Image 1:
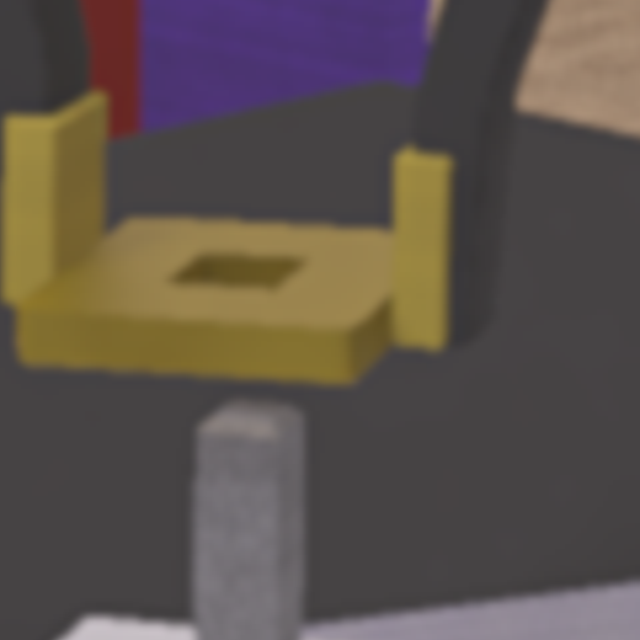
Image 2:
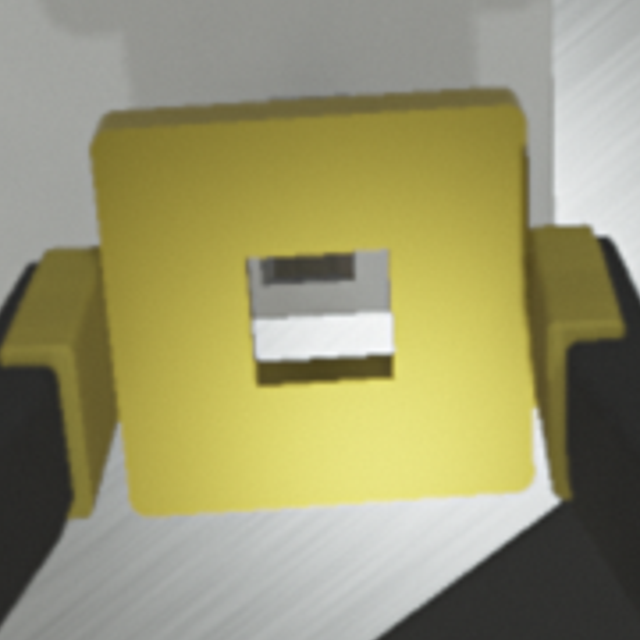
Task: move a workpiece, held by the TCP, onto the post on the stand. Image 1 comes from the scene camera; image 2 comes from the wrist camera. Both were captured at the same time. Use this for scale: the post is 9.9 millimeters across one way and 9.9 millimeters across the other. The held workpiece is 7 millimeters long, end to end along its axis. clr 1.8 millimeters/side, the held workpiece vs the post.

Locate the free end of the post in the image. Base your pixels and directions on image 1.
(250, 410)
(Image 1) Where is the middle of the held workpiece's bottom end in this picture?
(239, 324)
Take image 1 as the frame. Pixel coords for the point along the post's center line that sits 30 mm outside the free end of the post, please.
(252, 162)
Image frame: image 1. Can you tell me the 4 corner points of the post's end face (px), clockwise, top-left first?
(213, 416), (232, 400), (287, 405), (269, 421)
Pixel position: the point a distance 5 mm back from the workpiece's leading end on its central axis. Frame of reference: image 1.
(238, 283)
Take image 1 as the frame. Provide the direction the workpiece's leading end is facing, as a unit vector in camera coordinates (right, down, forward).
[-0.01, 0.97, 0.24]
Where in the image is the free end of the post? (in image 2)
(304, 245)
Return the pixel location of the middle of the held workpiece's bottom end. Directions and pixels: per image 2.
(320, 293)
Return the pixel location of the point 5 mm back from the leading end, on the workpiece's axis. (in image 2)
(321, 313)
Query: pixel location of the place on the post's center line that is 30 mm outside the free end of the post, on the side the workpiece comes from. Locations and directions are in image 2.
(296, 376)
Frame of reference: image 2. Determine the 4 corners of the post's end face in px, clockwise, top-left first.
(269, 217), (335, 213), (339, 274), (274, 277)
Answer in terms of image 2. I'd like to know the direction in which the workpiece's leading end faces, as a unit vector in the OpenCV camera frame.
[-0.03, -0.34, 0.94]
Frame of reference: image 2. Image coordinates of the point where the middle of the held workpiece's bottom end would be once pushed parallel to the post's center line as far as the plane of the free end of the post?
(322, 253)
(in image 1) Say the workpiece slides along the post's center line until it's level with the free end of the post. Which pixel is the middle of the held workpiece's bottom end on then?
(239, 406)
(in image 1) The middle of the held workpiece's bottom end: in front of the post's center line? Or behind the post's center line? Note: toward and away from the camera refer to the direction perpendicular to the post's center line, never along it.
behind
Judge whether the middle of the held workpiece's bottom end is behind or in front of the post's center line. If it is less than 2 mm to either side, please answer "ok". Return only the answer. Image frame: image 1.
ok
